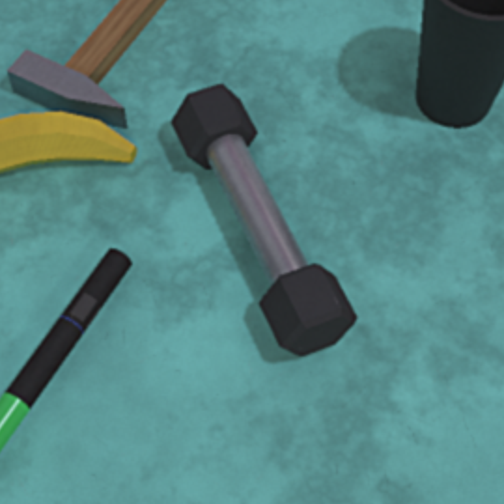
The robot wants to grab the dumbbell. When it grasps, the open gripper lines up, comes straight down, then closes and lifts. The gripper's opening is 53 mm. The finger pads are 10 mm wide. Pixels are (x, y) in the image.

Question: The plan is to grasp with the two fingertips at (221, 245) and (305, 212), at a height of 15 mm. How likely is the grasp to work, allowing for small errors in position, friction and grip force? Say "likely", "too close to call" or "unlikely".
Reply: likely
